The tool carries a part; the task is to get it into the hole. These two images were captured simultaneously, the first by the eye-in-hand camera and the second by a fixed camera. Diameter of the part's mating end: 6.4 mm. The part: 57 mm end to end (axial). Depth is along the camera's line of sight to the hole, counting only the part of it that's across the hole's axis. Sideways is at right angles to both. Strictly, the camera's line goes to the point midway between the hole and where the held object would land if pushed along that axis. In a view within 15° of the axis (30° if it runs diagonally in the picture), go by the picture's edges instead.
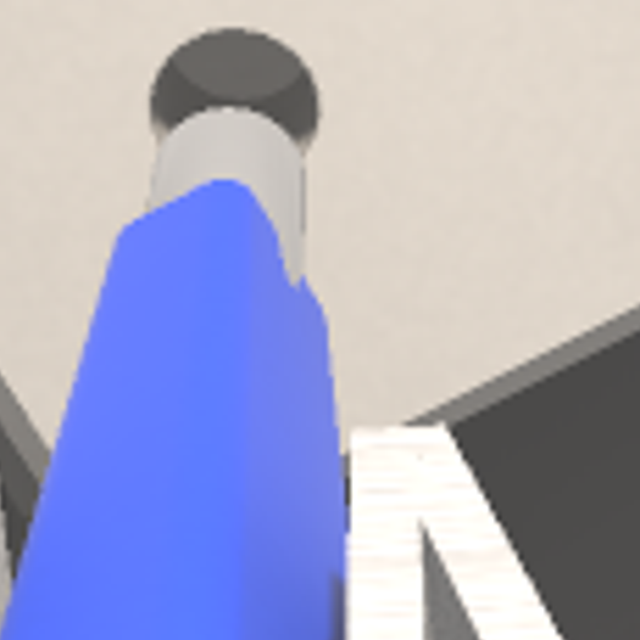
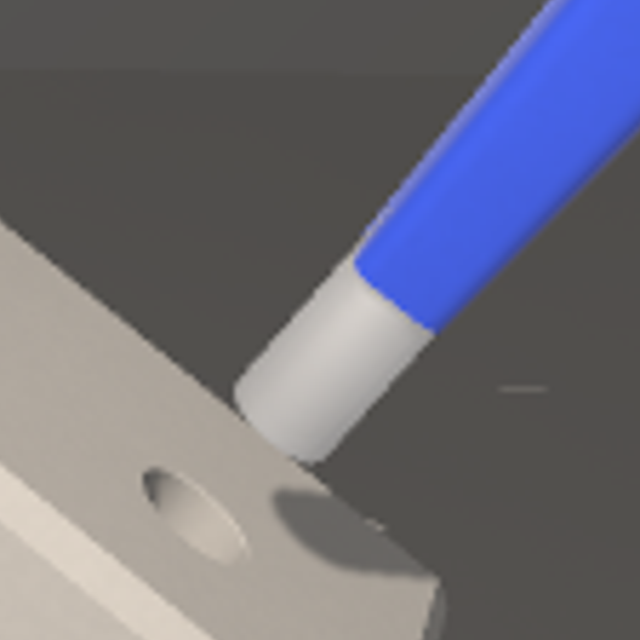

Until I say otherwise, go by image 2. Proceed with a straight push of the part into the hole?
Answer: Yes. It's lined up and straight, so push it straight in.
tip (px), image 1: (229, 178)
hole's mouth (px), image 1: (234, 113)
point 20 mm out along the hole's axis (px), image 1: (220, 295)
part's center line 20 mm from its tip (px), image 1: (213, 377)
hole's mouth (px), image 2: (195, 516)
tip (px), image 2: (277, 423)
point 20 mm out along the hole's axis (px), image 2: (410, 272)
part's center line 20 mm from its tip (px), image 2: (496, 176)
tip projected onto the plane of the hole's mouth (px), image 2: (195, 516)
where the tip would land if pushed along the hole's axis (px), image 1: (234, 113)
